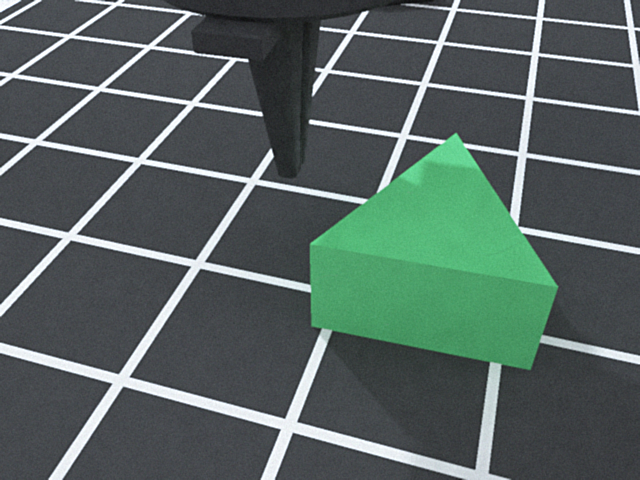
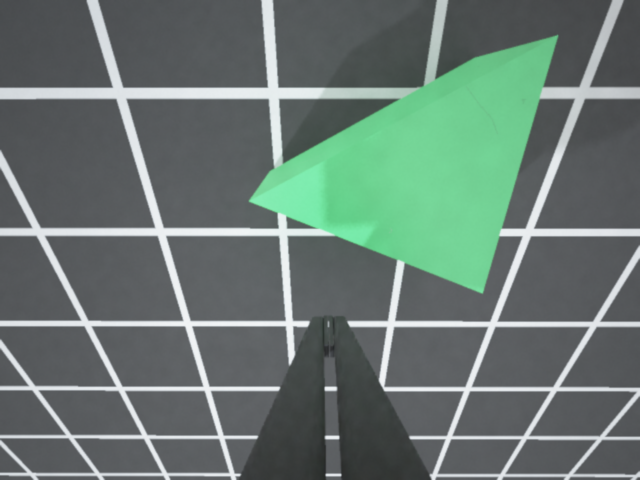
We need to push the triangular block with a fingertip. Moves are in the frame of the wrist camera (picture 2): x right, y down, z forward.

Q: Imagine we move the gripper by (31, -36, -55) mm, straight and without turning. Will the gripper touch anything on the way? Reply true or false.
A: false
